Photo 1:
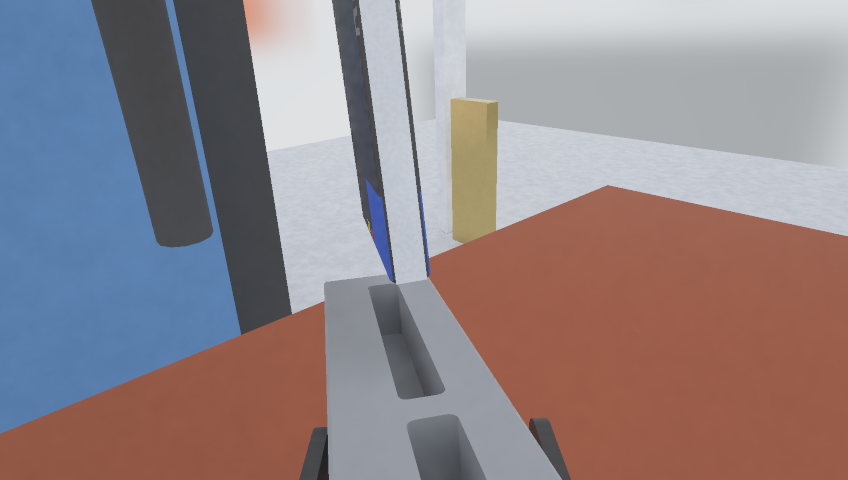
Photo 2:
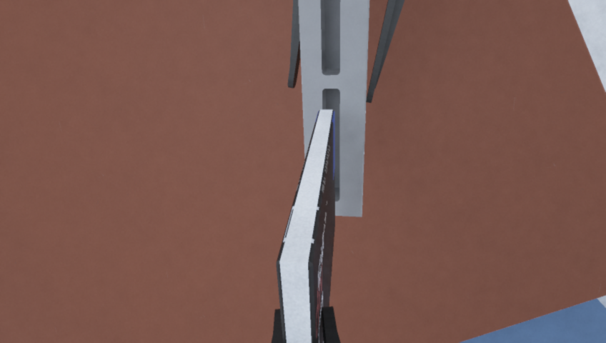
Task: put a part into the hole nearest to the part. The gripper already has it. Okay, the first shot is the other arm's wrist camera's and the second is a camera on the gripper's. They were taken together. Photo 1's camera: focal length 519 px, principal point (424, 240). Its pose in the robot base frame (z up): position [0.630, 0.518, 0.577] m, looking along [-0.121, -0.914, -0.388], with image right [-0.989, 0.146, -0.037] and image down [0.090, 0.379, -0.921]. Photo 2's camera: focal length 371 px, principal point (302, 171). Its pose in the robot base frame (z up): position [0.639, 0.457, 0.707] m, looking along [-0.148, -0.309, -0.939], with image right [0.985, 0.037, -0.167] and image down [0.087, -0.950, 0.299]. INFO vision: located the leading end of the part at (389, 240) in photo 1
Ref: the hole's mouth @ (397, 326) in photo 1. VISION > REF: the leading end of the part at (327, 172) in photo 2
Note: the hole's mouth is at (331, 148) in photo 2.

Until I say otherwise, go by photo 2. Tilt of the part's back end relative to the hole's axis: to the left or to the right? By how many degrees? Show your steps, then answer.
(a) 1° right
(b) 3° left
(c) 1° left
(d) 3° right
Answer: Tip at (327, 172)
50 mm back along its center line: (319, 229)
If it were straight, that would be at (313, 228)
The difference has a component of 5.7 px to the right
At about 2.57 px/mm, that's 5.7 / 2.57 = 2.2 mm
Its back end leans asin(2.2 / 50) = 3° that way, so its tip points to the left
Answer: d
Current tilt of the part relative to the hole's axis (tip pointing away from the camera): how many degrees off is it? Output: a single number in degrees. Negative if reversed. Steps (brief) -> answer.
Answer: If it were straight, the part would be seen about 27° from end-on
It's seen about 26° from end-on
Its back end leans 27 - 26 = 1° nearer to the camera, so its tip points further from the camera
Answer: +1
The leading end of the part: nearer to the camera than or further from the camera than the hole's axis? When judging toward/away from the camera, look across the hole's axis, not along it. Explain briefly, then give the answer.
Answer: Photo 2: tip at (327, 172), hole at (331, 148)
Photo 1: tip at (389, 240), hole at (397, 326)
Let g be the gap along the axis, d the offset away from photo 2's camera, and s the offset to the right in photo 2
s ≈ 0.8 mm
In photo 2 it looks 12.2 mm out along the axis: 0.39 g + 0.92 d = 12.2
In photo 1 it looks 21.2 mm out along the axis: 0.92 g + 0.4 d + 0.05 s = 21.2
Solving: g = 21.1 mm, d = 4.3 mm
Answer: further
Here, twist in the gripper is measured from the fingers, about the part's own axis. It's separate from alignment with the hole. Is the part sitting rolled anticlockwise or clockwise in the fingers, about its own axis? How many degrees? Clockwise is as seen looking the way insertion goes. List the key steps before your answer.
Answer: Across its tip, its midline runs from (320, 172) to (333, 172)
Square in the fingers, that would run from (320, 172) to (333, 172)
So it's rolled about 0°
Answer: 0°
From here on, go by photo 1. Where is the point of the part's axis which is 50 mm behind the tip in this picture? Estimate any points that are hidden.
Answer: (360, 25)
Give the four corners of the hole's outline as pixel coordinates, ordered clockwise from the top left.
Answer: (367, 286), (397, 282), (447, 393), (399, 400)
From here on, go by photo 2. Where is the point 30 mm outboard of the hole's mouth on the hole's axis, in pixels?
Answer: (325, 172)
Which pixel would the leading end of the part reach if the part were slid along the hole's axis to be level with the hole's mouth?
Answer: (331, 155)
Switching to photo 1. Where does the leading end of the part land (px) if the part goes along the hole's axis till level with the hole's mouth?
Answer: (396, 320)
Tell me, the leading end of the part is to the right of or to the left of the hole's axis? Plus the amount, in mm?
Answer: left, 0.3 mm
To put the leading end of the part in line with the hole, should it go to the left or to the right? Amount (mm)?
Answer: right, 0.3 mm
